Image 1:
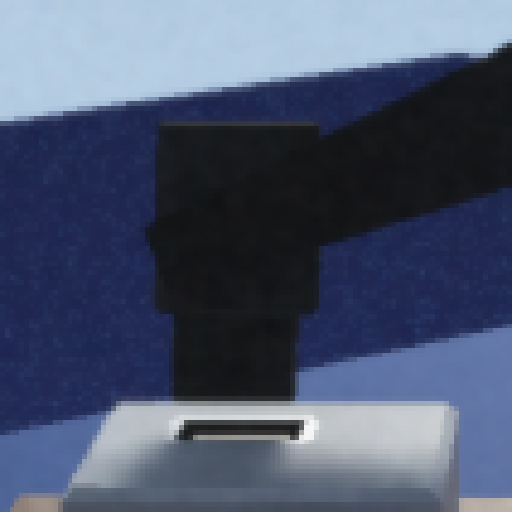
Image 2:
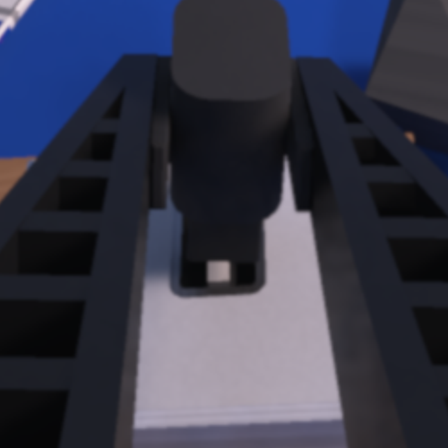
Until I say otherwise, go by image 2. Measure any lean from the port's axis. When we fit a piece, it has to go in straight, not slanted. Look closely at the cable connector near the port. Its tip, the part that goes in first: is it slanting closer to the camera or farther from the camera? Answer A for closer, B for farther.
B

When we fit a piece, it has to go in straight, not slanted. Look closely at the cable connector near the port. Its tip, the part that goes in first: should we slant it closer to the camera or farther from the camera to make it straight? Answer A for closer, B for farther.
A

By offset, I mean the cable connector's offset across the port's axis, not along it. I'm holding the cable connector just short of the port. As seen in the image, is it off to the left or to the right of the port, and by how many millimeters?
To the right, 0.9 mm

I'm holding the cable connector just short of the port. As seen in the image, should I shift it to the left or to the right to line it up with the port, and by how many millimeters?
To the left, 0.9 mm

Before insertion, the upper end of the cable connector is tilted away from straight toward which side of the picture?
Right

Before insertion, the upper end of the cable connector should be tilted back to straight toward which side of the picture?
Left

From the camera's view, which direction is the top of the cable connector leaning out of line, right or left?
Right
